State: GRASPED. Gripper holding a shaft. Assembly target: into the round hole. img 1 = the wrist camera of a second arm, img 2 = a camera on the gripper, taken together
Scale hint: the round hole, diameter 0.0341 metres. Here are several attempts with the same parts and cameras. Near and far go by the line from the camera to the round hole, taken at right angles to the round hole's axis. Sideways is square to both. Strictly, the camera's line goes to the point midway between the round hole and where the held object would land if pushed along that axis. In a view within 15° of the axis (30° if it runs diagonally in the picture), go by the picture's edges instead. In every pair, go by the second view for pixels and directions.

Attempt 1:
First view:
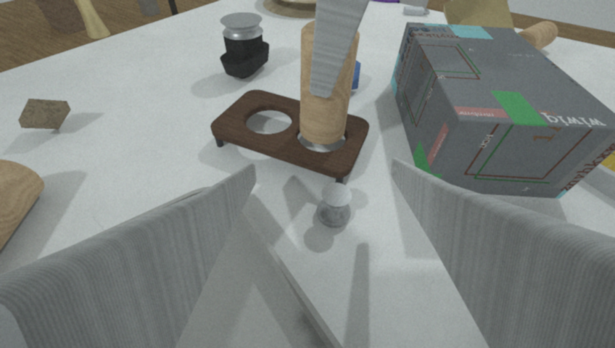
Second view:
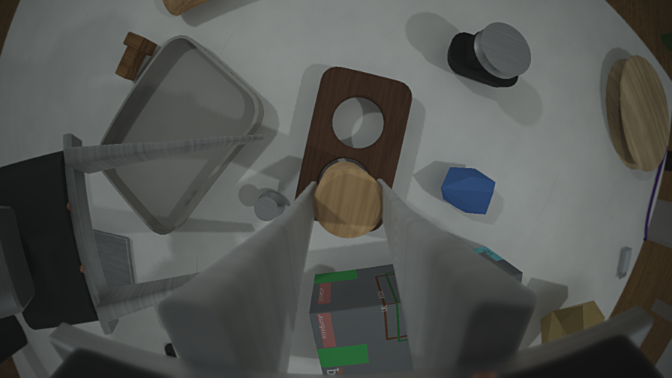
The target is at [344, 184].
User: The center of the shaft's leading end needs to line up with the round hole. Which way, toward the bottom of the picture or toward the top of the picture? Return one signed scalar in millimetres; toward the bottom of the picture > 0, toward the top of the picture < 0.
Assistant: +0.1
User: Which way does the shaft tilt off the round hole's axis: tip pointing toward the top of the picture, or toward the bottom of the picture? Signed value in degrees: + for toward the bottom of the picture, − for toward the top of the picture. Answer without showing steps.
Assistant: 0
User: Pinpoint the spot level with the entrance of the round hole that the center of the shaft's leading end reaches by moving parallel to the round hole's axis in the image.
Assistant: [344, 184]
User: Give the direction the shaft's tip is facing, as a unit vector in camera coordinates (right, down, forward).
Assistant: [0.00, -0.14, 0.99]
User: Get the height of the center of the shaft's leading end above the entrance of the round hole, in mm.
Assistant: 1.9

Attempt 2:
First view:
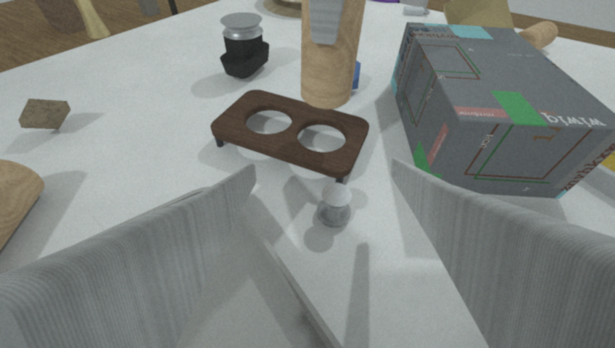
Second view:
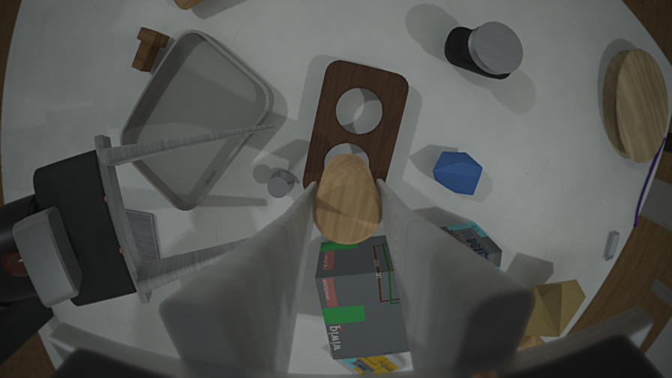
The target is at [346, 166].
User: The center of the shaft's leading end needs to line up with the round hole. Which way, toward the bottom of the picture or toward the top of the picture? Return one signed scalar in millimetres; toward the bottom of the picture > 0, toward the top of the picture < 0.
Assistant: 0.0
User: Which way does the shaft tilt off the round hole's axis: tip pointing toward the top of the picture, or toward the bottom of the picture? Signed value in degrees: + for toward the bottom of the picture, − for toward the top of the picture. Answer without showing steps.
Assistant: 0
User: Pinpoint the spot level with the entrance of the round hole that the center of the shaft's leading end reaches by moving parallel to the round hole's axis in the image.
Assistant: [346, 166]
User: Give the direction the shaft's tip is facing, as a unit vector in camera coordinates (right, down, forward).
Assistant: [0.03, -0.29, 0.96]
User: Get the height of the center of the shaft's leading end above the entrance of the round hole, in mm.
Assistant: 29.0

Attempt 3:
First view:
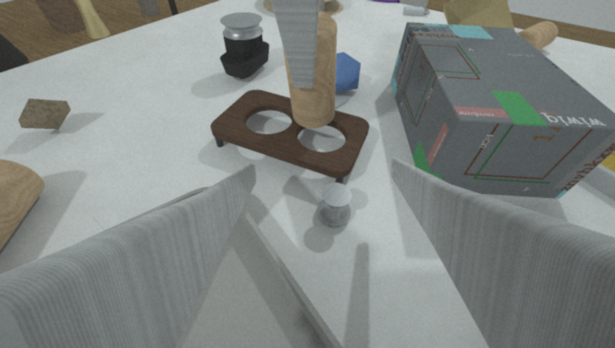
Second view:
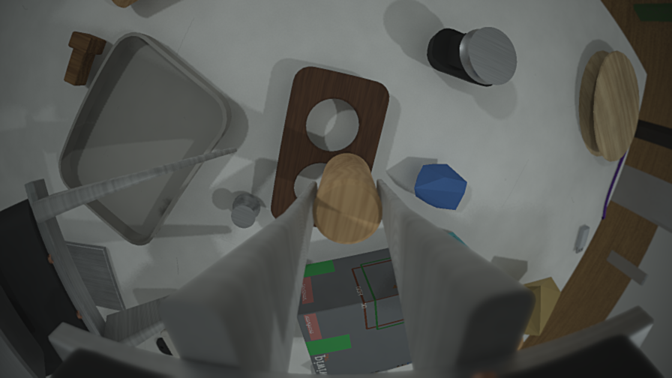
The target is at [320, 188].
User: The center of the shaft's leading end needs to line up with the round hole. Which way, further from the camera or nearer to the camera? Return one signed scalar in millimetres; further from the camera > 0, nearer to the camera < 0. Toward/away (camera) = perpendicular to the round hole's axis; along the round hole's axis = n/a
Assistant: +1.6
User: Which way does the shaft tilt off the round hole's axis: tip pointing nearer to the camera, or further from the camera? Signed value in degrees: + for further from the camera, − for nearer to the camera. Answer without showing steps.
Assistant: +7
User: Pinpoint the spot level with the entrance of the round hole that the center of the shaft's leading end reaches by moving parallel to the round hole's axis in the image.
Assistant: [346, 174]
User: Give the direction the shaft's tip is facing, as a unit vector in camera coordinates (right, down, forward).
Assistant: [0.03, -0.29, 0.96]
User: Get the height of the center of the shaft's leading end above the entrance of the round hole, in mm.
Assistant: 2.6

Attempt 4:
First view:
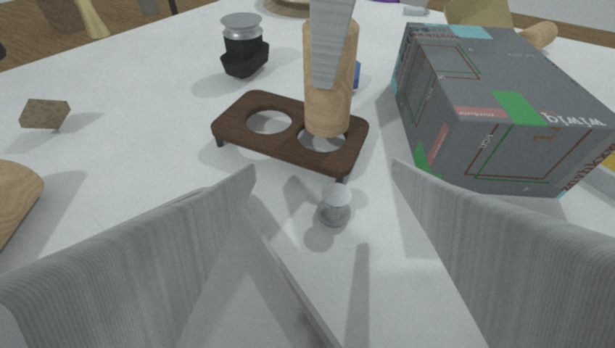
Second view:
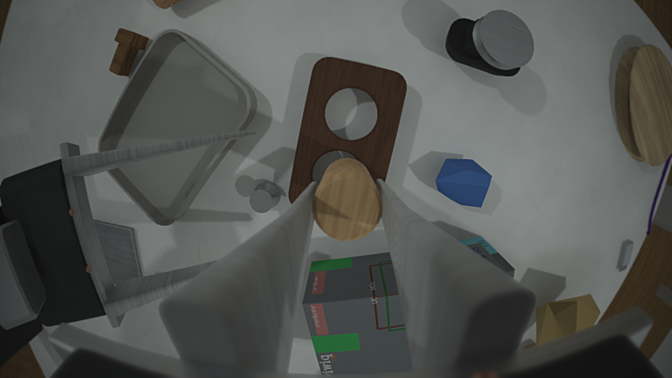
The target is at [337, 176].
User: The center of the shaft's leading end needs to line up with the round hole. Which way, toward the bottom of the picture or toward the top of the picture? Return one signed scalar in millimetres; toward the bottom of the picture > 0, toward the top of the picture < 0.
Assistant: -2.1
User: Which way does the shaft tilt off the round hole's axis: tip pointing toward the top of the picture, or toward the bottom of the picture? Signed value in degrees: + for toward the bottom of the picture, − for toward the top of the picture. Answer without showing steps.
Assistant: +3
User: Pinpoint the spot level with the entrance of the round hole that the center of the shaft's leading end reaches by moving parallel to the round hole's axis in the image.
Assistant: [346, 180]
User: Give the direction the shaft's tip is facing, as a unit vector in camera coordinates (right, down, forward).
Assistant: [0.03, -0.20, 0.98]
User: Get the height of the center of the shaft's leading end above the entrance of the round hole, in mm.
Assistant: 2.7

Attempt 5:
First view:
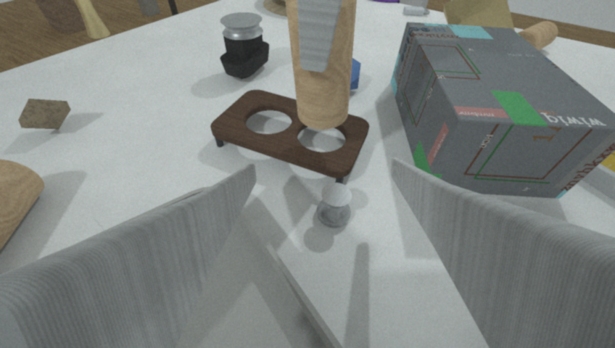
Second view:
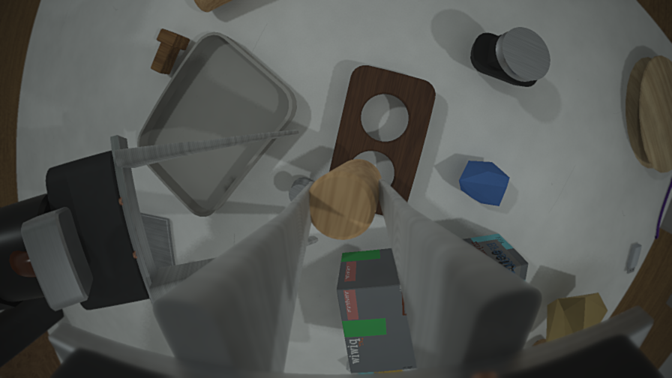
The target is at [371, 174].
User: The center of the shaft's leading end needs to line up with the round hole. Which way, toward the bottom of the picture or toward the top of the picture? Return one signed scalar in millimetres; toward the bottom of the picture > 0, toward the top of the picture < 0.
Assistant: -0.5
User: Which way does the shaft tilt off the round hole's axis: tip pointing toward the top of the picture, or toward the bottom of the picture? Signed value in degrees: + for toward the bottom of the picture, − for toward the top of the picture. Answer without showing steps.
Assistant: +4
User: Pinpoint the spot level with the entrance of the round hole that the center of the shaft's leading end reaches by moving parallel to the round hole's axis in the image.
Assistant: [359, 175]
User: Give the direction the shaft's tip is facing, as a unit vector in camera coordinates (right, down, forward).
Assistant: [0.20, -0.18, 0.96]
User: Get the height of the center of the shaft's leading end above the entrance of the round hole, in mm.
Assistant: 22.3

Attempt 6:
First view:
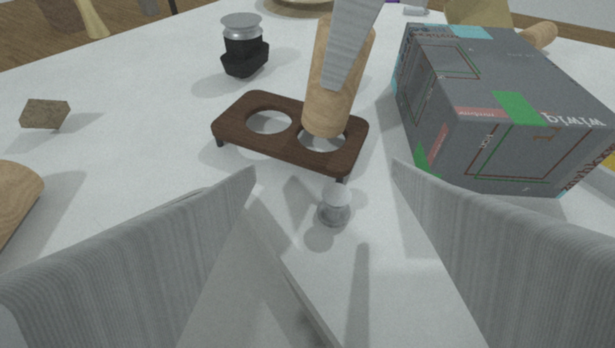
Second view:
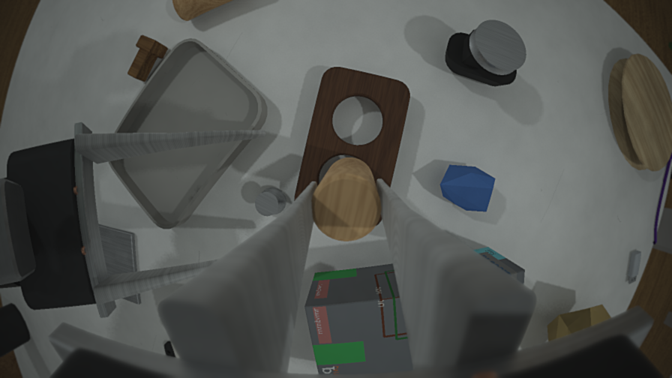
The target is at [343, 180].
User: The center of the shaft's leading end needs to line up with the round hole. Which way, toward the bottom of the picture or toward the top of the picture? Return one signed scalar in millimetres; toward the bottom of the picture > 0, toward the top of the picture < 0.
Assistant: +0.4
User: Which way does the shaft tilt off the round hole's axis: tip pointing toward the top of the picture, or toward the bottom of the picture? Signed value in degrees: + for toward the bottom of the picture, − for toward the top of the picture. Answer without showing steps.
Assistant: -7
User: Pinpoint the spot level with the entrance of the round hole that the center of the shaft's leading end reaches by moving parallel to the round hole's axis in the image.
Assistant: [349, 180]
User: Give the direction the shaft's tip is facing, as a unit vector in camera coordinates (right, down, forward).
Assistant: [0.07, -0.21, 0.97]
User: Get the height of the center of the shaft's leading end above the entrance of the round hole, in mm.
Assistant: 4.9
